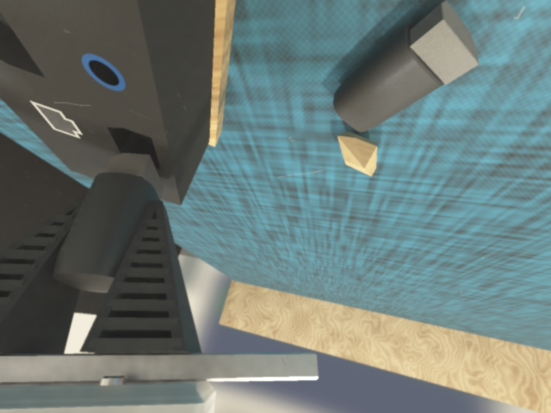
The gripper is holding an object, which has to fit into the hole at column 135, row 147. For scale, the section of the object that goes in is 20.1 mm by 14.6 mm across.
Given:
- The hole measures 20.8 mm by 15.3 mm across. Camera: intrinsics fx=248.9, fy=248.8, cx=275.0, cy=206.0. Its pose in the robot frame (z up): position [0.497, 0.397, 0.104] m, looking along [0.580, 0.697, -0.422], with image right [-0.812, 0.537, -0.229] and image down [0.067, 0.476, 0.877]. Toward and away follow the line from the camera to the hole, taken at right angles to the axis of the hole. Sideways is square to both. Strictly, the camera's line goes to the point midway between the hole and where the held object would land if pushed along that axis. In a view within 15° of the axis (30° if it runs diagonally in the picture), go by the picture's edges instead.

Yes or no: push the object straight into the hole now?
No. Swing the object's rear end 6.4° left and 13.7° farther from the camera, pivoting on its tip. Twist it 9.5° clockwise, as seen from its rear end. Shift the object 0.005 m left and 0.009 m closer to the camera. Then guide it straight in.

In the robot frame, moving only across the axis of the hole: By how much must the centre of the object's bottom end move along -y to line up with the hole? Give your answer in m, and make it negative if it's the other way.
0.007

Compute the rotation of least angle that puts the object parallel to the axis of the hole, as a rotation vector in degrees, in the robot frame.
[2, 15, 0]

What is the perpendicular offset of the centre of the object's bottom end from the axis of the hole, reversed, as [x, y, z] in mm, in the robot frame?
[-7.2, -6.9, 0.0]
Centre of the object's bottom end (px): (138, 170)
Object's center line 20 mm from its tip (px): (122, 214)
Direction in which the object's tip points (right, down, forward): [-0.01, -0.85, 0.53]
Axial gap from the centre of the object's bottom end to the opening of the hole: 0.004 m
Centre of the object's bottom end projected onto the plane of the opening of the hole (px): (142, 162)
